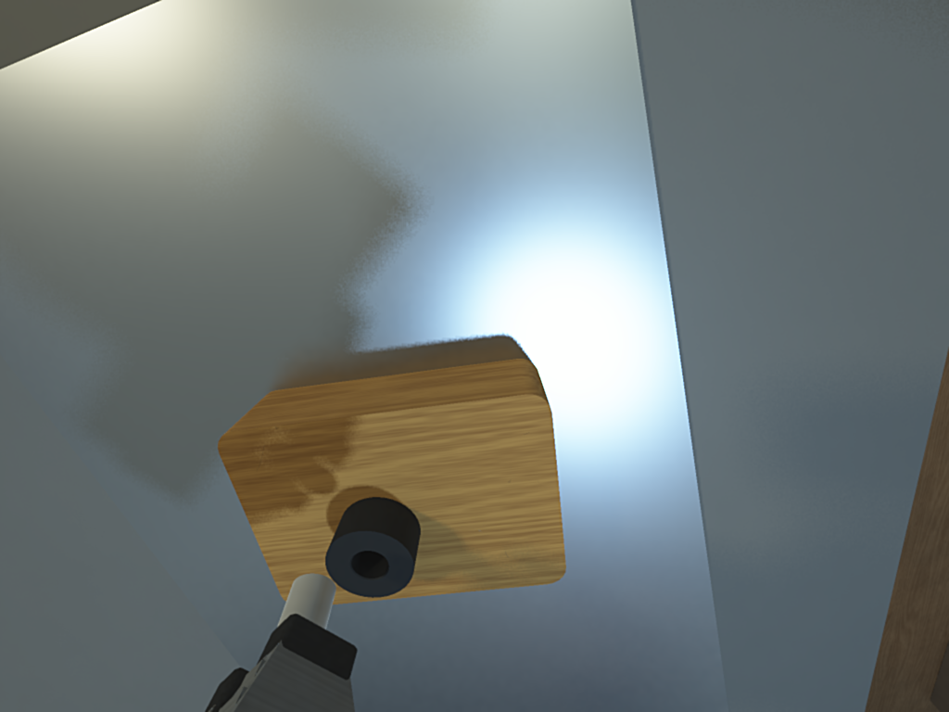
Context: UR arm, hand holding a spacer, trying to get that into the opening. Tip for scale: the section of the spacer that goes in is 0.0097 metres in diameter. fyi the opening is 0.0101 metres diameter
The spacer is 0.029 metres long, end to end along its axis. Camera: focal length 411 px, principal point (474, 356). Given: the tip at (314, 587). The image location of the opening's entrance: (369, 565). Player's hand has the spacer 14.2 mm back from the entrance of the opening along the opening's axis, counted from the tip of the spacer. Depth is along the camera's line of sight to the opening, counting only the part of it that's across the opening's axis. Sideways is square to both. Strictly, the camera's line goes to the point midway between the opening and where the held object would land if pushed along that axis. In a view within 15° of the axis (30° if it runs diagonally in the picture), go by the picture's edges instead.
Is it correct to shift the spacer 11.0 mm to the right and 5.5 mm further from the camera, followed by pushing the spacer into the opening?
No. Tilt the spacer's back end 6° to the left and 3° nearer to the camera, pivoting on its tip. Then make that move, and guide it straight in.
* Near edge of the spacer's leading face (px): (318, 574)
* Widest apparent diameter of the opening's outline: 38 px
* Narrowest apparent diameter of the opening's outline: 28 px
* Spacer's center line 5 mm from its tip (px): (307, 609)
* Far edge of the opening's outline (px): (364, 578)
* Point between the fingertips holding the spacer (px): (287, 666)
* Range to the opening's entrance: 12.7 cm
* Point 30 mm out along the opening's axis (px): (332, 690)
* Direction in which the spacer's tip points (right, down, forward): [-0.06, -0.44, 0.90]
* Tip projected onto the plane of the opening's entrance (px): (334, 539)
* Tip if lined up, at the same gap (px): (354, 616)
